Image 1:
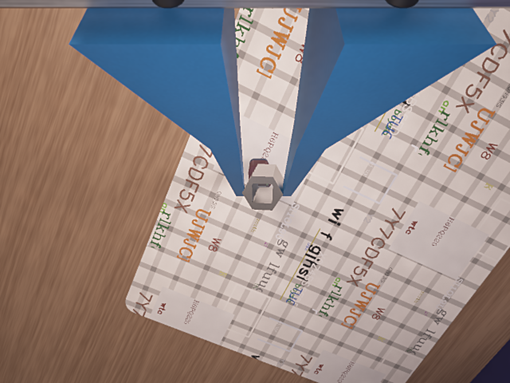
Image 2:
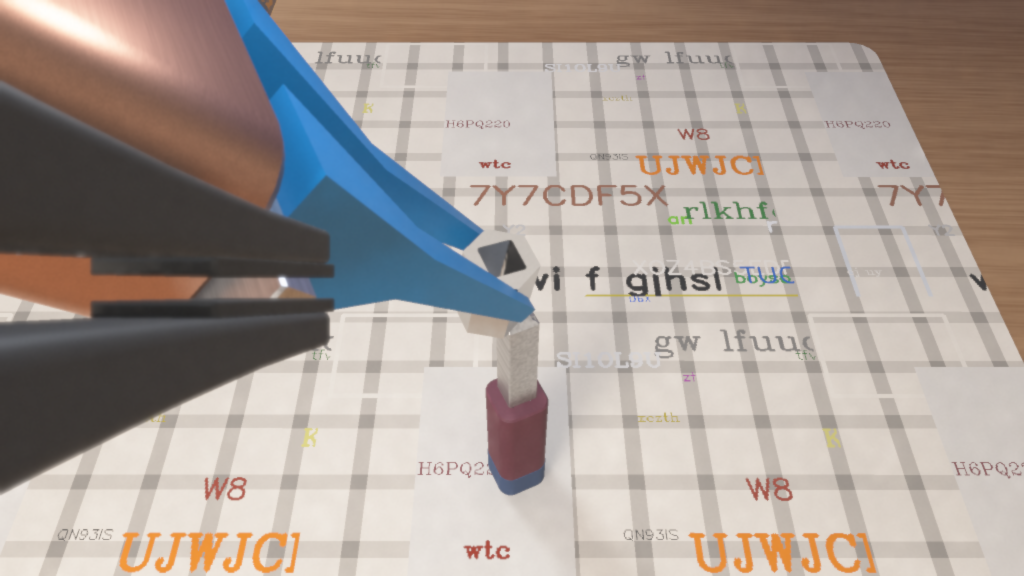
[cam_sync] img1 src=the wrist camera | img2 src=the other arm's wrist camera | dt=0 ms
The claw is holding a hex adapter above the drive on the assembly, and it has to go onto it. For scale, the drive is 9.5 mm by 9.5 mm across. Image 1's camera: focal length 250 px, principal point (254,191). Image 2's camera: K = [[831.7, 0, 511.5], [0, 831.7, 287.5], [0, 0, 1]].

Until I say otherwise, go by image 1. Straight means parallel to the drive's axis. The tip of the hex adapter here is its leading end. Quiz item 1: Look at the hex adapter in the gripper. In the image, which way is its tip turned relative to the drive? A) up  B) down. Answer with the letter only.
A
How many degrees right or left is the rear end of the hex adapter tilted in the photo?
8° left.
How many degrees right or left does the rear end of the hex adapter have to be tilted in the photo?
8° right.
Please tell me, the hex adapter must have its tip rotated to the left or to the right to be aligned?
To the left.
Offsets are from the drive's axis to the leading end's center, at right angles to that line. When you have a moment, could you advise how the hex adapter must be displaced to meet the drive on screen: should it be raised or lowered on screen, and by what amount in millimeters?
Lowered, 7.3 mm
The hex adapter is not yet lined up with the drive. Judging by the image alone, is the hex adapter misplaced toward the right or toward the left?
Toward the right
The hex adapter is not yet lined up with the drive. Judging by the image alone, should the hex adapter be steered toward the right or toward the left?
Toward the left
